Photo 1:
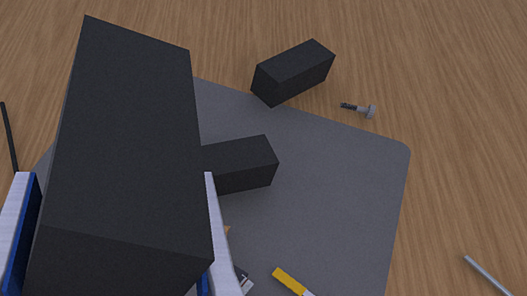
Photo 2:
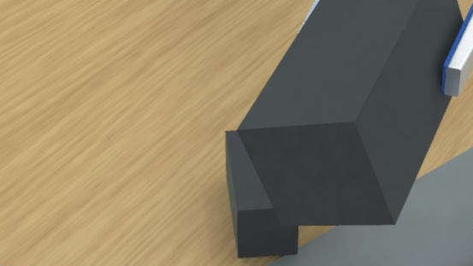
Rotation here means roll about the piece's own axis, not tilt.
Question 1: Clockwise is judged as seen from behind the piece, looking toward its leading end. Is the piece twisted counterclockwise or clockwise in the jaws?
clockwise
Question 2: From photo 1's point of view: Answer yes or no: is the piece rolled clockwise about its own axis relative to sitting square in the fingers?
yes
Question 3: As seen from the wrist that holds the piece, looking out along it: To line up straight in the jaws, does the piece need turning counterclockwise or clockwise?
counterclockwise
